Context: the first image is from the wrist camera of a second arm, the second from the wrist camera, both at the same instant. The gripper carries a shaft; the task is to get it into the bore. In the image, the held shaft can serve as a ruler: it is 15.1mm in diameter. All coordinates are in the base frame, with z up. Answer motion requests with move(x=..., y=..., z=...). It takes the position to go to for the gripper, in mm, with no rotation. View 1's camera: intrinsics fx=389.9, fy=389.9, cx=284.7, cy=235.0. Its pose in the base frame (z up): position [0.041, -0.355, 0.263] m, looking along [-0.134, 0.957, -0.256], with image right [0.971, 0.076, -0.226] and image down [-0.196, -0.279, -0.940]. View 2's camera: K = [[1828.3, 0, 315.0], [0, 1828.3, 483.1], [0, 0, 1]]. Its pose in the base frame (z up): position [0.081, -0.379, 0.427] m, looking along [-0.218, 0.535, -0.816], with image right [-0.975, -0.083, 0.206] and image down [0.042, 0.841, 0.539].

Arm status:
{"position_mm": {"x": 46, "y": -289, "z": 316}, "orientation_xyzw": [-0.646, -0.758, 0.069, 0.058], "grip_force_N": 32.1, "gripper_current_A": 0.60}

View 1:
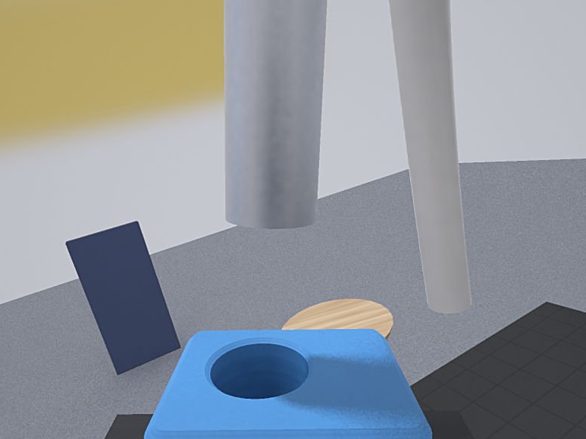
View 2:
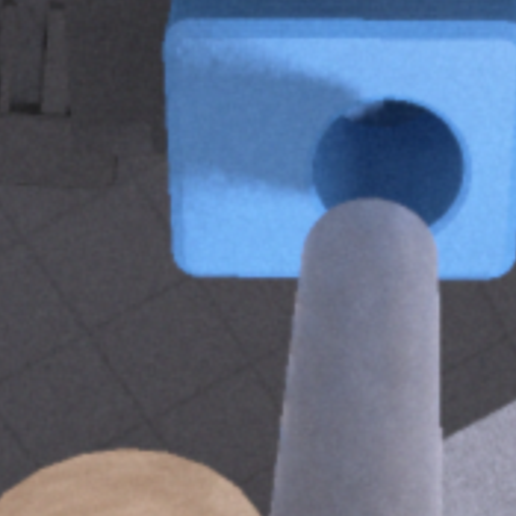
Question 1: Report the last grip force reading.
32.1 N

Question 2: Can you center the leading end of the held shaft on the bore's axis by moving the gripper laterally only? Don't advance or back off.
move(x=43, y=-286, z=317)

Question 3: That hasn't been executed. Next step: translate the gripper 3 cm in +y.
move(x=46, y=-259, z=316)
